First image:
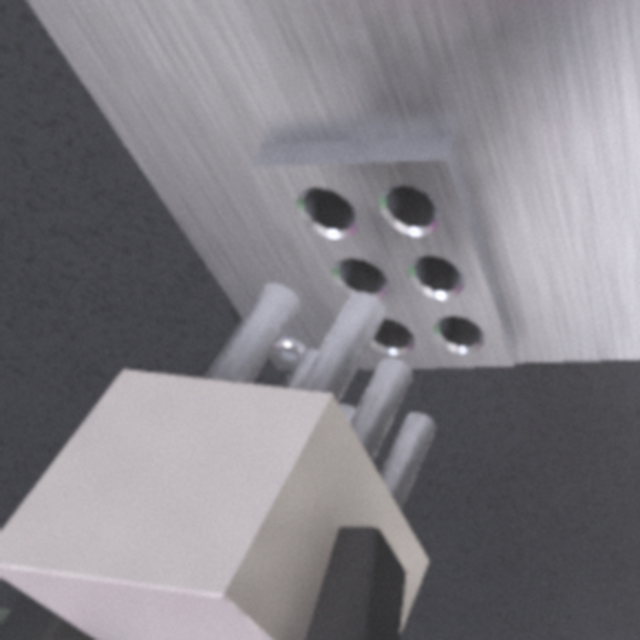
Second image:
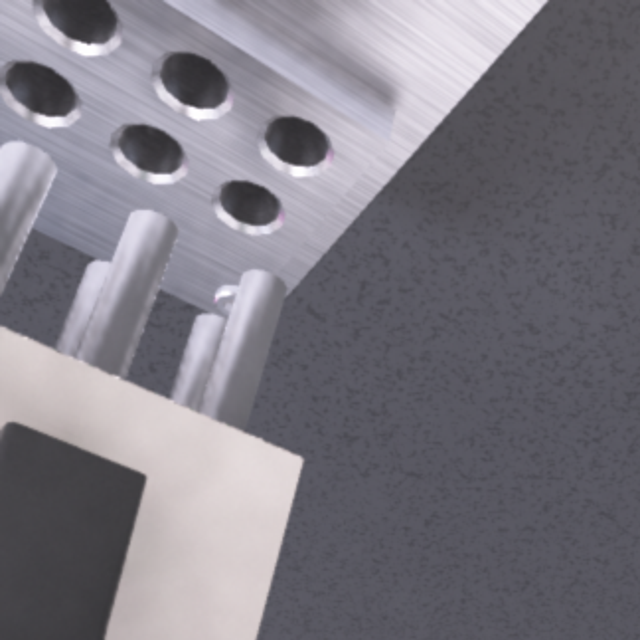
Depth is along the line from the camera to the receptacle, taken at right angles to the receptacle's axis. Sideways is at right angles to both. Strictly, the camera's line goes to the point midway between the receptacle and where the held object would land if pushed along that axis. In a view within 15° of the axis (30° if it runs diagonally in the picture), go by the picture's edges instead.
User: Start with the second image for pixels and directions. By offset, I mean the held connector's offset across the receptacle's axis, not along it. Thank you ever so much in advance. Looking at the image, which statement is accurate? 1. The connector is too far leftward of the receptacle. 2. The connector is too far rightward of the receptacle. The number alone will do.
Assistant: 2
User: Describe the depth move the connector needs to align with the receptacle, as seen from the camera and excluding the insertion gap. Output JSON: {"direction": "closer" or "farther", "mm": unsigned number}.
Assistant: {"direction": "closer", "mm": 3}
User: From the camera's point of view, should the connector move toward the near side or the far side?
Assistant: Toward the near side.
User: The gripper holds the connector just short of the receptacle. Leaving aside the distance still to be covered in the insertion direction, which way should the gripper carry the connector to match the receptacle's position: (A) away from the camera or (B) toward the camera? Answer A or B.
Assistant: B
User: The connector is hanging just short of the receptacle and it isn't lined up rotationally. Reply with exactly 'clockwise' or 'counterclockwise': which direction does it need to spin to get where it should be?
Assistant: counterclockwise
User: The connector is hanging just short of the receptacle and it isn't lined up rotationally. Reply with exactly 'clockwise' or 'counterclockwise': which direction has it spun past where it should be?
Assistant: clockwise
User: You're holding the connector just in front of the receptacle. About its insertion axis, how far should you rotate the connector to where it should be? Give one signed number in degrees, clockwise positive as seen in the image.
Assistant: -2°
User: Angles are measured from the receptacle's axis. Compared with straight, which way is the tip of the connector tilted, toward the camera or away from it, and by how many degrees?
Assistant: Toward the camera, 8°
